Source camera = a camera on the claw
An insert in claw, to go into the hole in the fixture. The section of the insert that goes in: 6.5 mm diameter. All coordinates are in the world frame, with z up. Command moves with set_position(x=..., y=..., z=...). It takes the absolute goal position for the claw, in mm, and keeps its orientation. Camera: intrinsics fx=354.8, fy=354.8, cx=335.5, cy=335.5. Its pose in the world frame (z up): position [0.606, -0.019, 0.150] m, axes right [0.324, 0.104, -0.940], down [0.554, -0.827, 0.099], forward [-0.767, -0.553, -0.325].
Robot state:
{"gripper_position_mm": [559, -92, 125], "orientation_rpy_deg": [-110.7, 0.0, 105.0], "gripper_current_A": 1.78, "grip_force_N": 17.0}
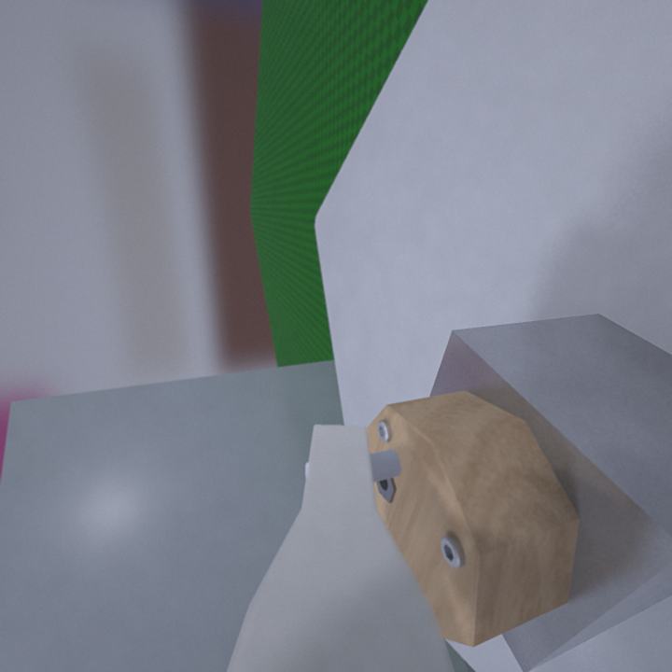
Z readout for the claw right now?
125 mm
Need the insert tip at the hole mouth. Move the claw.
set_position(x=547, y=-119, z=117)
